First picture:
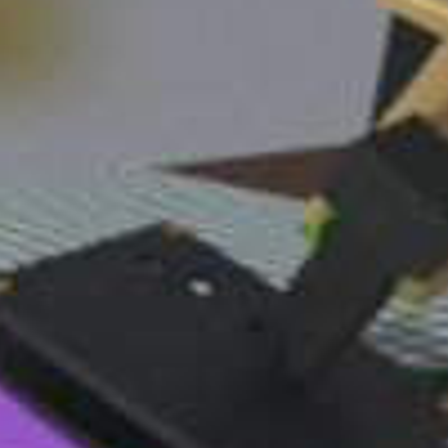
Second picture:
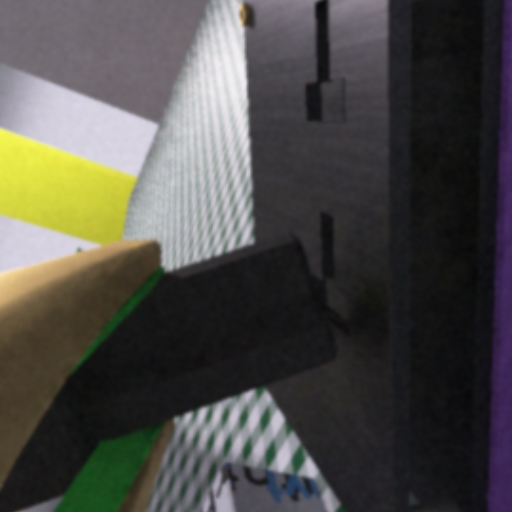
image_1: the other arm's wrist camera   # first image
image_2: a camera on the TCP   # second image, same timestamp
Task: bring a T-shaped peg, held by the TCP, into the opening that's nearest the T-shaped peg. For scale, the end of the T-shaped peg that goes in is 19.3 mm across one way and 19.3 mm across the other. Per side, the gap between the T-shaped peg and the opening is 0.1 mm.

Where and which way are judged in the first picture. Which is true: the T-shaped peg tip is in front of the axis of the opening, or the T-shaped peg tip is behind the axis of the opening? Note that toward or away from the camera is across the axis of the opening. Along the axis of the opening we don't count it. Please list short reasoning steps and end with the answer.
The first picture: tip at (303, 333), opening at (284, 345)
The second picture: tip at (314, 285), opening at (327, 268)
Let g be the gap along the axis, d the offset away from the first picture's camera, and s the offset to the right in the first picture
s ≈ 2.9 mm
In the first picture it looks 4.5 mm out along the axis: 0.89 g + 0.46 d = 4.5
In the second picture it looks 2.6 mm out along the axis: 0.94 g - 0.33 d - 0.03 s = 2.6
Solving: g = 3.7 mm, d = 2.5 mm
Answer: Behind
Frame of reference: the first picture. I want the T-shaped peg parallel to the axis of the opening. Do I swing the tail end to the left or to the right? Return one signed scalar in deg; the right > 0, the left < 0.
-11
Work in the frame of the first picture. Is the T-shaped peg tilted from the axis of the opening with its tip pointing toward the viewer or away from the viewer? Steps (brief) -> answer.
If it were straight, the T-shaped peg would be seen about 64° from end-on
It's seen about 50° from end-on
Its tail end leans 64 - 50 = 14° toward the viewer, so its tip points away from the viewer
Answer: Away
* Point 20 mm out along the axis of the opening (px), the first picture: (314, 275)
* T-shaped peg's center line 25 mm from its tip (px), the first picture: (355, 266)
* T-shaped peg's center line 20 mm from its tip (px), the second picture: (200, 324)
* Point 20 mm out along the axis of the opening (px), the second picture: (214, 281)
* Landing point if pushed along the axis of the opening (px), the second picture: (335, 283)
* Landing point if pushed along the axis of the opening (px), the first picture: (297, 345)
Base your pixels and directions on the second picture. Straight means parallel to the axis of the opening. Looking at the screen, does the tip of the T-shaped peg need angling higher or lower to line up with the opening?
Lower
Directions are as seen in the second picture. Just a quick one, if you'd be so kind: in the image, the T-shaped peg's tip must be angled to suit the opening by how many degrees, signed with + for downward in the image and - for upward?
+12°
